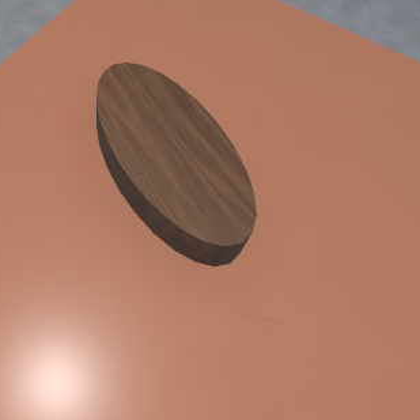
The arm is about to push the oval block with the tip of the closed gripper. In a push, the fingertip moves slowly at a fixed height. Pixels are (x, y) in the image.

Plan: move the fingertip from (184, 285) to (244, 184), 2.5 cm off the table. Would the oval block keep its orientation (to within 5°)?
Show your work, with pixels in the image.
In the image, it goes mostly up.
The center of mass is at (167, 156). Projected to the push's height, it's at (168, 150).
The push's line passes right of the center of mass.
Pushing up, right of the center of mass, turns it counterclockwise.
Answer: No.
